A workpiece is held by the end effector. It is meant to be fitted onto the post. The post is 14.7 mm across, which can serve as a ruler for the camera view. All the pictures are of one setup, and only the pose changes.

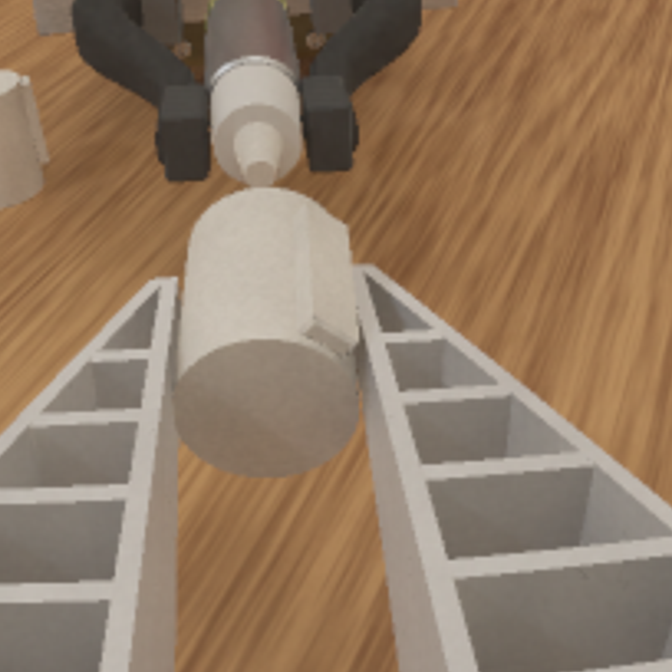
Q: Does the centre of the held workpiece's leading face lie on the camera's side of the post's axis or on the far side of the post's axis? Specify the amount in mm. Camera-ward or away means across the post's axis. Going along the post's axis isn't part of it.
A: camera's side, 1.7 mm

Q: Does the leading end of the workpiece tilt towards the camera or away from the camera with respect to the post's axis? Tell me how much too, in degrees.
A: towards, 5°

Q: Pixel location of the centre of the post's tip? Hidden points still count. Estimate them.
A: (260, 175)

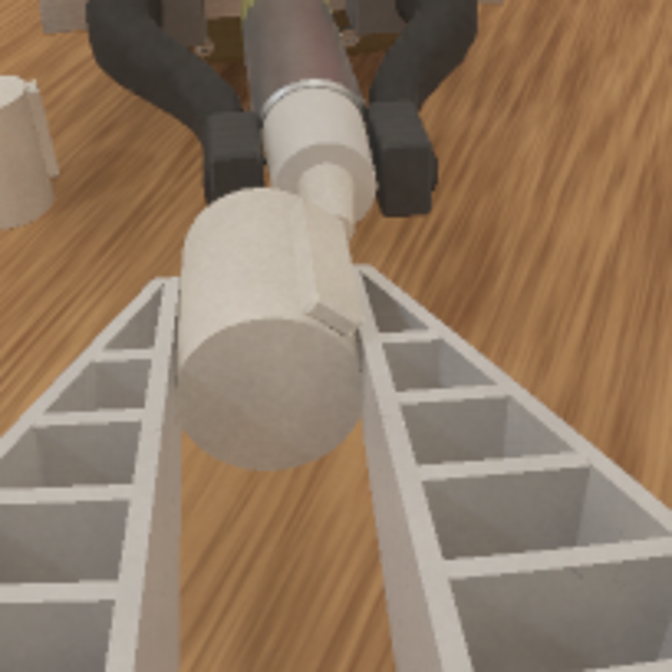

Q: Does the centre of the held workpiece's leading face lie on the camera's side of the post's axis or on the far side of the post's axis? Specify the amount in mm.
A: far side, 1.0 mm

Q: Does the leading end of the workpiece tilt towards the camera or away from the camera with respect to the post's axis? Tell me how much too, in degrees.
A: away, 2°

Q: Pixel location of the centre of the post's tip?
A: (335, 231)

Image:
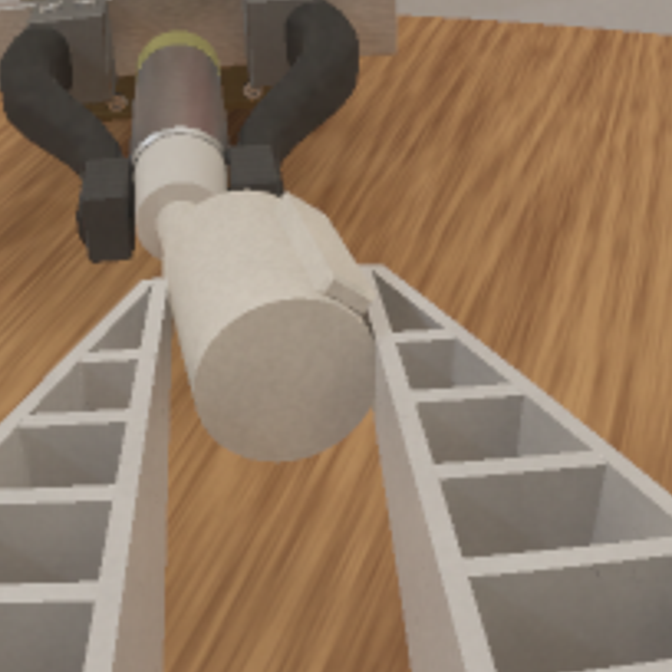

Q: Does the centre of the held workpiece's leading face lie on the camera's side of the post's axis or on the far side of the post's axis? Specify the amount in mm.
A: camera's side, 7.2 mm

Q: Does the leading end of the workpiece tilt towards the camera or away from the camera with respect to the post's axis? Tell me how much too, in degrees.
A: away, 3°

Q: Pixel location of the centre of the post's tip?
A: (182, 259)

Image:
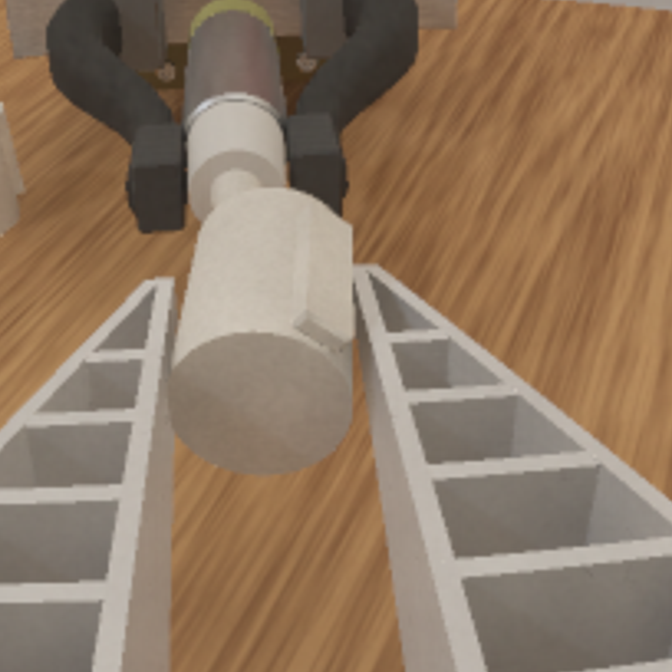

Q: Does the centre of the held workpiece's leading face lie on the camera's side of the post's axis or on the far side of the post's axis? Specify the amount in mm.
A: camera's side, 1.8 mm

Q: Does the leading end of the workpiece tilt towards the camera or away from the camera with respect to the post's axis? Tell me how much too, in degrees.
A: towards, 3°

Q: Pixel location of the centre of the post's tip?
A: (238, 231)

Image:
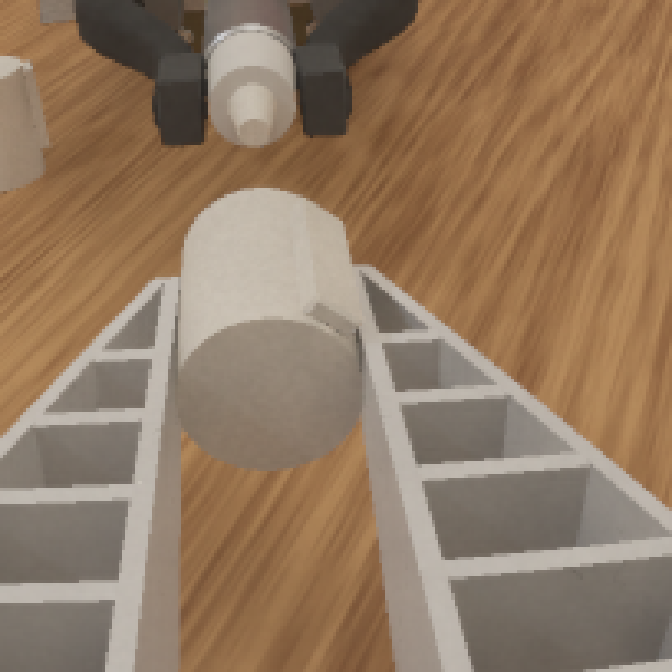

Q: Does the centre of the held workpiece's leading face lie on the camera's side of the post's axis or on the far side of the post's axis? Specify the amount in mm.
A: far side, 4.5 mm

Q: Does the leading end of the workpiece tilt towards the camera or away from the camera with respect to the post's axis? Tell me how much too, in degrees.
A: towards, 1°

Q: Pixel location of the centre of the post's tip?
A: (253, 132)

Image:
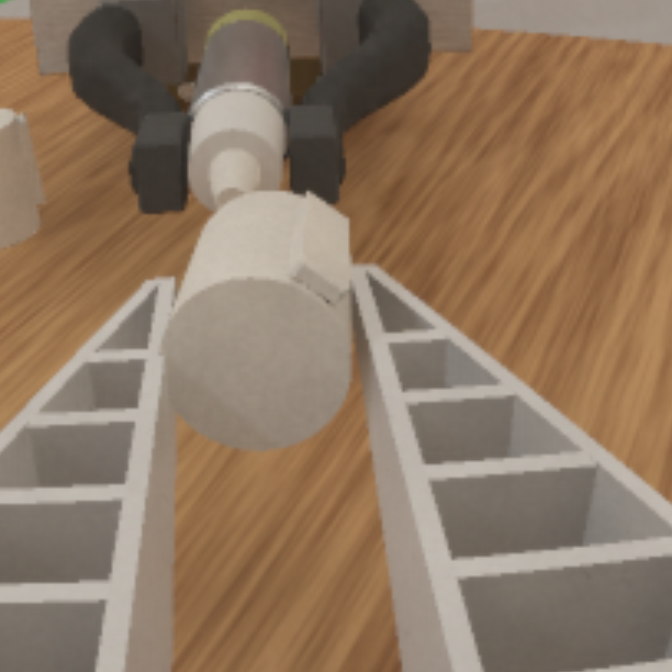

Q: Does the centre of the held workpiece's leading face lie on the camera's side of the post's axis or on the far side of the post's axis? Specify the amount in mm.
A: far side, 1.6 mm

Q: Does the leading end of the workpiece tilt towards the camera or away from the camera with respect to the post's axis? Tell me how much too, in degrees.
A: away, 5°

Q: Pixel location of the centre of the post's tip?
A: (231, 203)

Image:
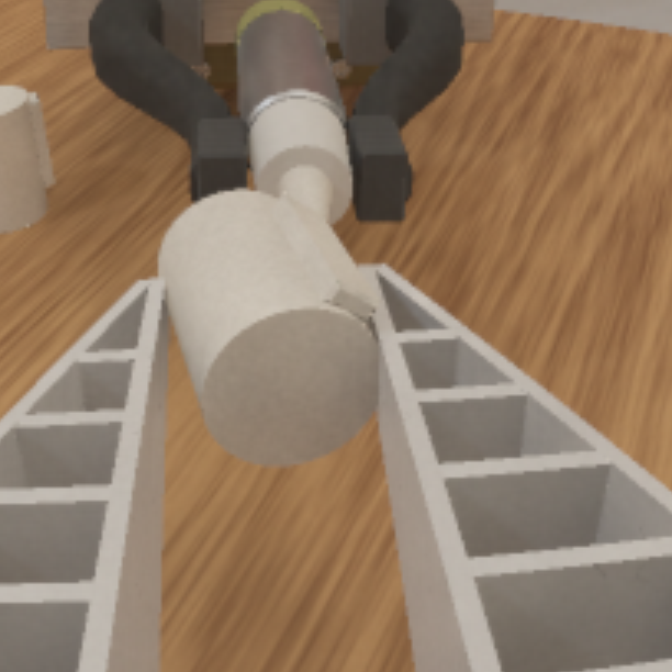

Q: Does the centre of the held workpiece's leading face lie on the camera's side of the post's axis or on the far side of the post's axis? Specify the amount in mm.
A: camera's side, 1.1 mm

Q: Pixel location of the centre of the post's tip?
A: (310, 226)
